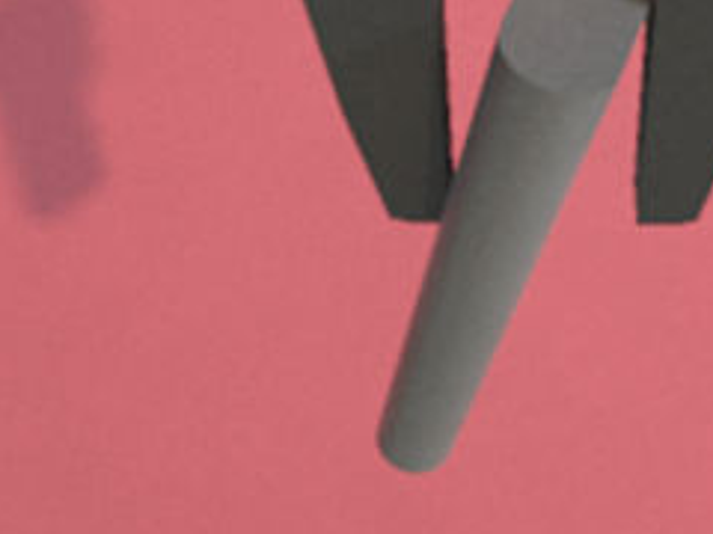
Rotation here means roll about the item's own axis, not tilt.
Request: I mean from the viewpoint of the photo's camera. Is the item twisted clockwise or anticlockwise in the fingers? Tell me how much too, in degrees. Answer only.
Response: 18.0 degrees clockwise
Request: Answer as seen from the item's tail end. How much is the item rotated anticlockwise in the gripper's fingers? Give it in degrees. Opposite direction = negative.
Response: -18.0
